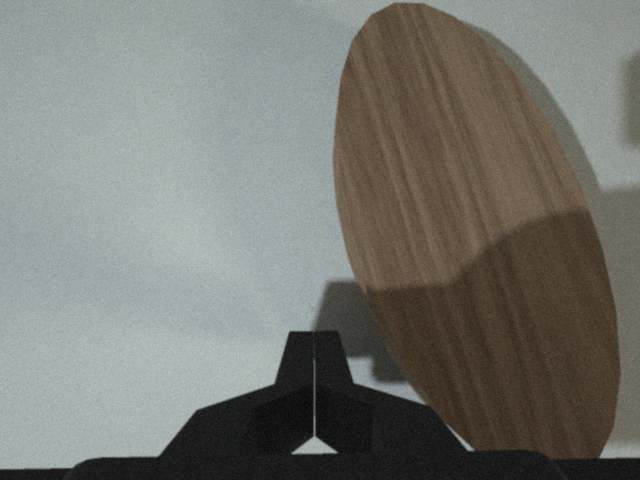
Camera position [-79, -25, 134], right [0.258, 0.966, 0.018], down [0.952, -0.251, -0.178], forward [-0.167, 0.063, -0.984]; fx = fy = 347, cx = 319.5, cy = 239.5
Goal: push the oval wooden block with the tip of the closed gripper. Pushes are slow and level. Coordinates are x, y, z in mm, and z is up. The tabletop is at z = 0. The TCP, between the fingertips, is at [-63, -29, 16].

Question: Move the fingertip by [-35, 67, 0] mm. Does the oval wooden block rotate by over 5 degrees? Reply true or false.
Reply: false
